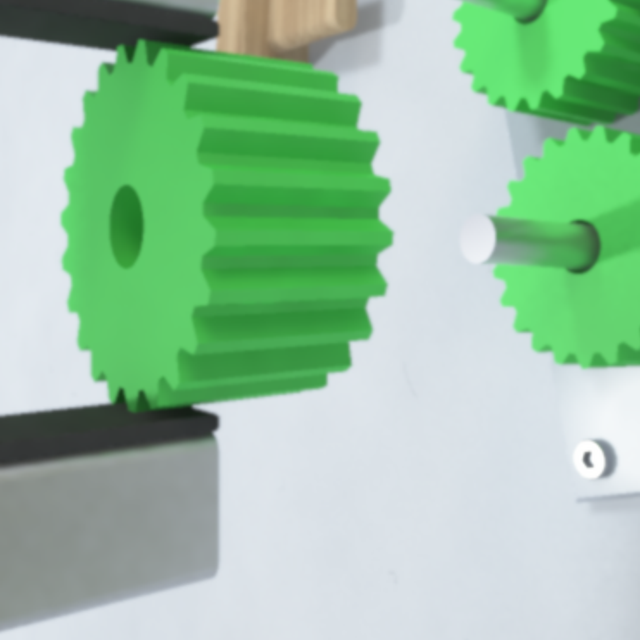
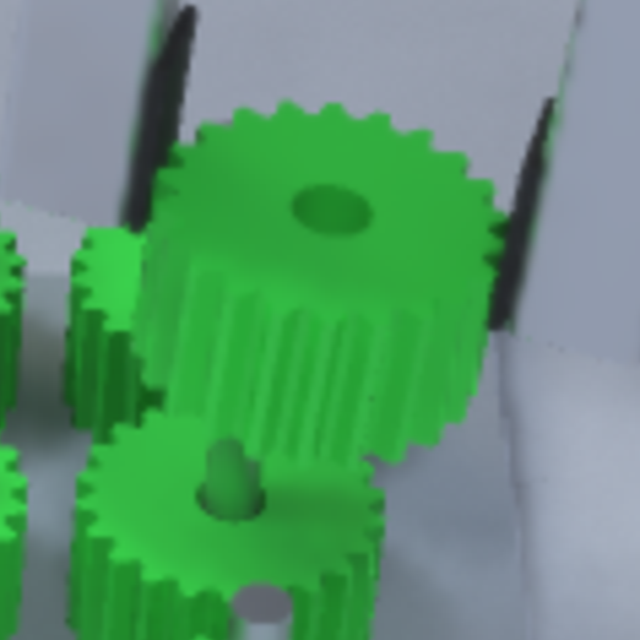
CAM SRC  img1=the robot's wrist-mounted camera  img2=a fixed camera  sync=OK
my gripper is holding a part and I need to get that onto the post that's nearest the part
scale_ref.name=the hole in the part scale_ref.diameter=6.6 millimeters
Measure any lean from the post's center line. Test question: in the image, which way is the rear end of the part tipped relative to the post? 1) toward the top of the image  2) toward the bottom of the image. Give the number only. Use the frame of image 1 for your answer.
2
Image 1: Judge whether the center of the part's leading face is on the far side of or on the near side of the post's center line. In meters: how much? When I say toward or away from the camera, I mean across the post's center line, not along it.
near side, 0.003 m
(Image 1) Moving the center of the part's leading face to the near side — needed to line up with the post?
no
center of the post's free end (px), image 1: (477, 238)
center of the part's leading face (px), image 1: (290, 228)
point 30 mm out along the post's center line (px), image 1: (233, 218)
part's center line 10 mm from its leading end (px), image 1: (187, 227)
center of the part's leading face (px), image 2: (304, 354)
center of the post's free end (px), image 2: (262, 603)
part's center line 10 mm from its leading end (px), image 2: (322, 261)
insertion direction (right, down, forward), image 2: [-0.03, 0.76, 0.65]
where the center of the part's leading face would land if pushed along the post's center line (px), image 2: (276, 586)
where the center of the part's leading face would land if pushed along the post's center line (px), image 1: (494, 244)
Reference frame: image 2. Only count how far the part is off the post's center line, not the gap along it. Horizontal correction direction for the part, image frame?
left
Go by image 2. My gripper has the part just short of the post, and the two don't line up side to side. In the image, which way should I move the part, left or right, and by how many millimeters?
Left, 1 mm
